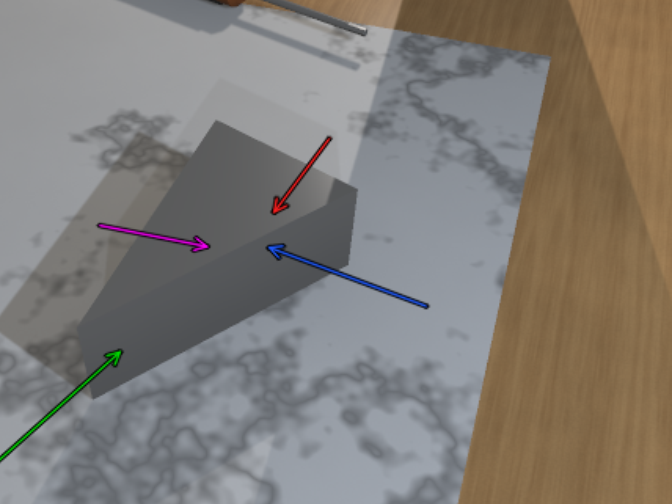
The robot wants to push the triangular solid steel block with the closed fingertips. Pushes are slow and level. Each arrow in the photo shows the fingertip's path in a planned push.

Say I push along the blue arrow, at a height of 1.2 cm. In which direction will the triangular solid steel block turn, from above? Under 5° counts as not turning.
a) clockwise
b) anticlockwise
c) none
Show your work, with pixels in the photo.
The push goes from [426, 306] to [269, 247].
In the photo, it goes mostly left.
The center of mass is at [223, 243]. Projected to the push's height, it's at [224, 256].
The push's line passes above the center of mass.
Pushing left, above the center of mass, turns it counterclockwise.
Answer: b
